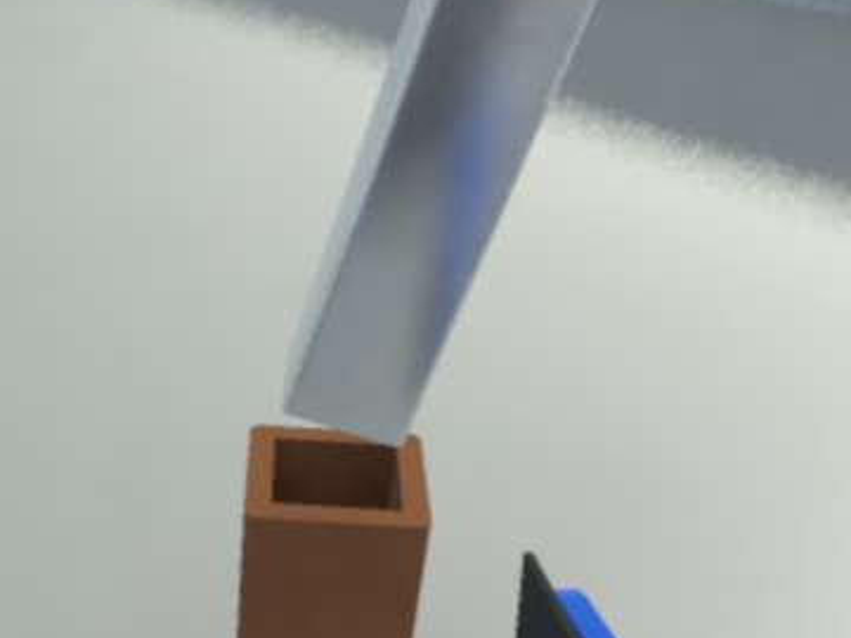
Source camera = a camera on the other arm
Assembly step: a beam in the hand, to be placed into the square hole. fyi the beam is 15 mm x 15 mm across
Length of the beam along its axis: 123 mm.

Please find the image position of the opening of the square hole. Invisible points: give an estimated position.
(336, 473)

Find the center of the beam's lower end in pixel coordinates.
(342, 400)

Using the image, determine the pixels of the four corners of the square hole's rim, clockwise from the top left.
(274, 437), (396, 445), (403, 511), (271, 503)

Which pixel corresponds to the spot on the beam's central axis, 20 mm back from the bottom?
(401, 248)

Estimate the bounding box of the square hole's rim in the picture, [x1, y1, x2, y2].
[271, 437, 403, 511]

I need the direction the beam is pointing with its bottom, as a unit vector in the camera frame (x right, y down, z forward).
[-0.29, 0.75, 0.59]

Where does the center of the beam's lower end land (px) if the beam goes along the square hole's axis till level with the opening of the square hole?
(332, 496)

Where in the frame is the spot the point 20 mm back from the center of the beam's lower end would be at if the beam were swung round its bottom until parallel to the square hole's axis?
(359, 240)

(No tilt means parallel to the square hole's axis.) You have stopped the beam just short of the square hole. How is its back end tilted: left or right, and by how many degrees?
Right, 14°

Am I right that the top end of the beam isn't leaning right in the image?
No

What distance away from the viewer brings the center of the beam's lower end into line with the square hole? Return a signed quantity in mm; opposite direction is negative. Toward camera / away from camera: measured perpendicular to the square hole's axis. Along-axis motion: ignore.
5.9
